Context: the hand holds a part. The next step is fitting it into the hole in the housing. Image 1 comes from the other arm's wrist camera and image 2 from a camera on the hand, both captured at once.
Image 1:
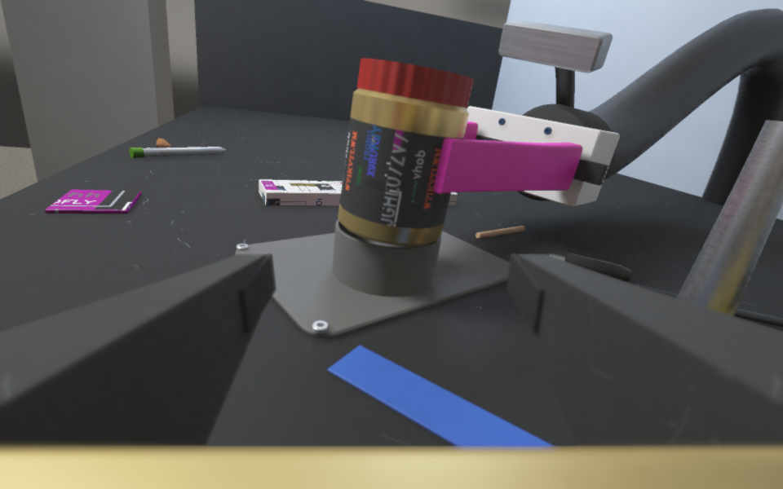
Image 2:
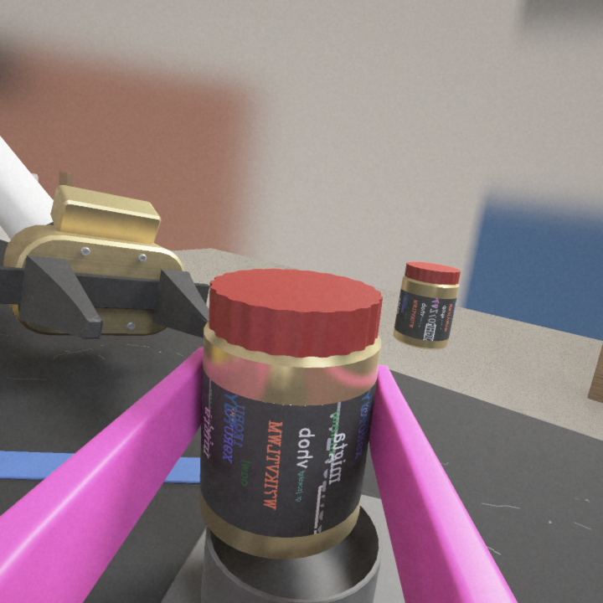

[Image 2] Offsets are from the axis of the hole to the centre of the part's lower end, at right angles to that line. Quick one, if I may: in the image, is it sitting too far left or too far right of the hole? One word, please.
left
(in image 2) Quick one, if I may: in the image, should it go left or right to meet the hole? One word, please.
right
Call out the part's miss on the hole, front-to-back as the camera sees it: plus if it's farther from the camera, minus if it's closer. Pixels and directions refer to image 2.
+6.9 mm
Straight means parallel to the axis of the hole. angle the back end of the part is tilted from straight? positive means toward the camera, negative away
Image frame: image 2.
+2°
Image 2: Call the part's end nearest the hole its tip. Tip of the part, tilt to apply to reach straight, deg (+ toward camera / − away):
2°
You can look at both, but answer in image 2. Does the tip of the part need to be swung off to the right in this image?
No.
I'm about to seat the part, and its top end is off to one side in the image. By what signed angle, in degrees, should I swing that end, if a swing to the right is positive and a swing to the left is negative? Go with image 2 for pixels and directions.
2°
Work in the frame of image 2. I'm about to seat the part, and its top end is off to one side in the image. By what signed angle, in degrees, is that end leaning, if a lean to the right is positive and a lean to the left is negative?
-2°
